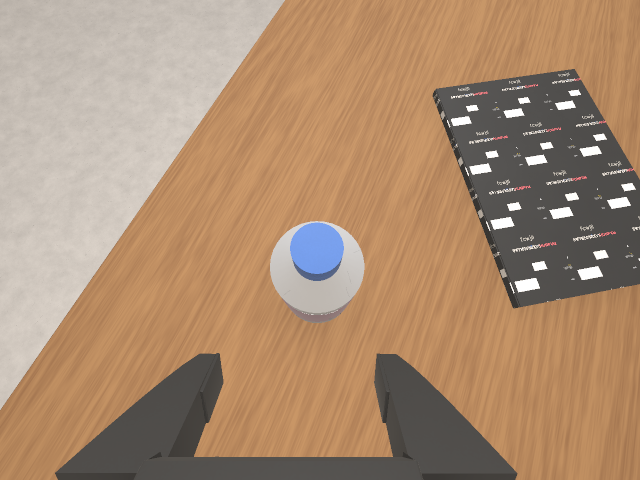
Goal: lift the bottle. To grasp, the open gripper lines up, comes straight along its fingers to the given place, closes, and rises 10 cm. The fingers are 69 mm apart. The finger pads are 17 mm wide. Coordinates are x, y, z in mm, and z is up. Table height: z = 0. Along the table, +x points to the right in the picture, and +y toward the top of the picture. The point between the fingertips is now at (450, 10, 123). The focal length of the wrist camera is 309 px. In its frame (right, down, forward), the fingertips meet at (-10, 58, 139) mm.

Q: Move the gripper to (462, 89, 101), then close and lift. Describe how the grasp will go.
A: It's held firmly, and lifts cleanly.

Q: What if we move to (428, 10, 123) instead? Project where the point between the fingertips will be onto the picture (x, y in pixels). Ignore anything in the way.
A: (249, 367)

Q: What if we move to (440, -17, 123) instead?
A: (274, 436)

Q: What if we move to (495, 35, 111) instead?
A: (388, 315)

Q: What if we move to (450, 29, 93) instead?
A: (302, 327)
